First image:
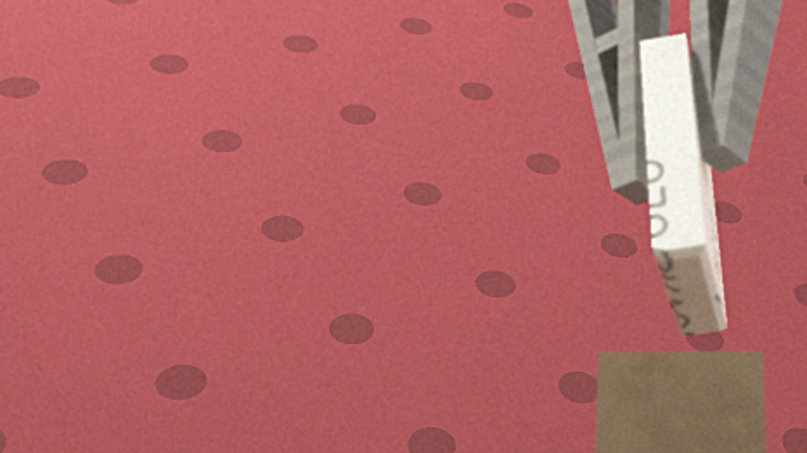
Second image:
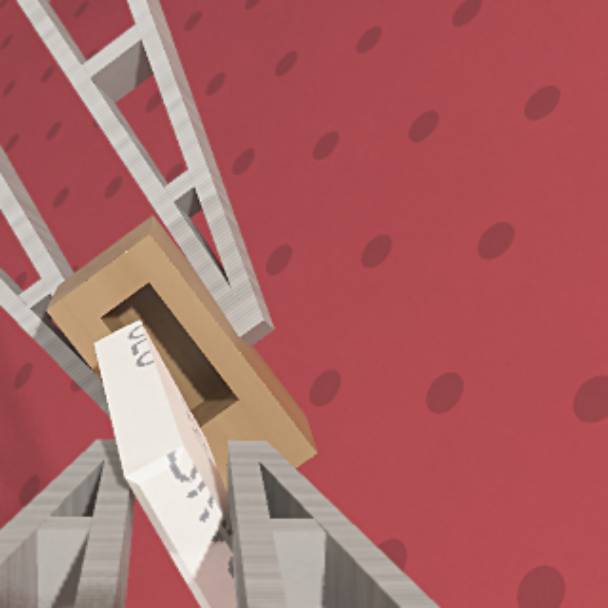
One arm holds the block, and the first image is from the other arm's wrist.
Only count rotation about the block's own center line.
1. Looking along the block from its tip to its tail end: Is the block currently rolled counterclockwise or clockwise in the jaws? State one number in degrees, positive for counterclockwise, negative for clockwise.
-27
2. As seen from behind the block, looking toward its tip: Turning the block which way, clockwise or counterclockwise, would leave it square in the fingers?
Clockwise
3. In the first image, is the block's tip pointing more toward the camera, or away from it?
Toward
